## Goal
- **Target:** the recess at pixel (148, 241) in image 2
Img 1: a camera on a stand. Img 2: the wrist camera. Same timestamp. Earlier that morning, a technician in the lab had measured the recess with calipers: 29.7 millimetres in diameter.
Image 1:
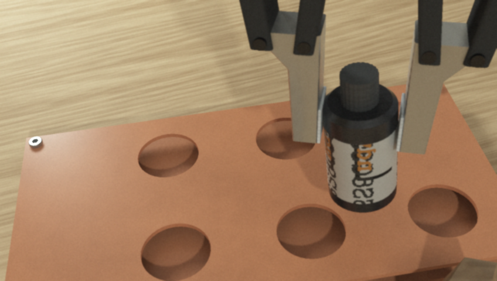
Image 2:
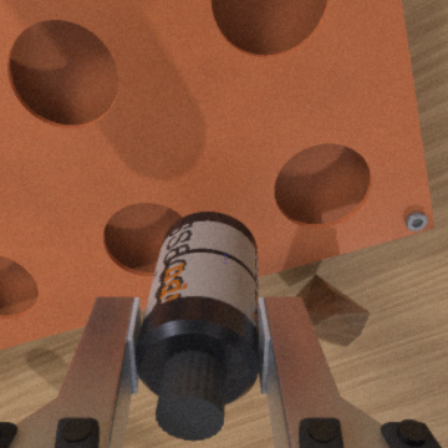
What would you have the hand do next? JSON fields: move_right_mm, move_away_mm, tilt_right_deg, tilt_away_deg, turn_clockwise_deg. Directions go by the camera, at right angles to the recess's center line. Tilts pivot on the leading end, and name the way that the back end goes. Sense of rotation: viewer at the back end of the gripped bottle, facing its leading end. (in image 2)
{"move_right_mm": -19.1, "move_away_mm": 11.3, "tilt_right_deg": 5, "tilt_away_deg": 1, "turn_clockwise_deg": 0}
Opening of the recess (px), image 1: (311,230)
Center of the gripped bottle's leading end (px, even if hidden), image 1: (362,190)
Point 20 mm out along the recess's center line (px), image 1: (311,199)
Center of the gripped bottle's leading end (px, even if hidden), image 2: (210,248)
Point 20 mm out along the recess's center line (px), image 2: (143,280)
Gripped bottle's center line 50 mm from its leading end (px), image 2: (194,380)
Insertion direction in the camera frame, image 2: [0.00, -0.57, 0.82]
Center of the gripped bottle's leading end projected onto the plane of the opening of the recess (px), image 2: (209,215)
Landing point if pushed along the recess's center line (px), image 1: (359,218)
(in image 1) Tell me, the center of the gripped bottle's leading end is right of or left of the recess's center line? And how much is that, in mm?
Right, 20.4 mm
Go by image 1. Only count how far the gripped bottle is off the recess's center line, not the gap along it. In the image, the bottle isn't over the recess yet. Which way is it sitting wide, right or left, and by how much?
Right, 20.4 mm
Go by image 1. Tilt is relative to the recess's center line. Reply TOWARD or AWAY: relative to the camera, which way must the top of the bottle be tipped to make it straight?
TOWARD
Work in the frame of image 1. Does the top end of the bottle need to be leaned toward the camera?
Yes
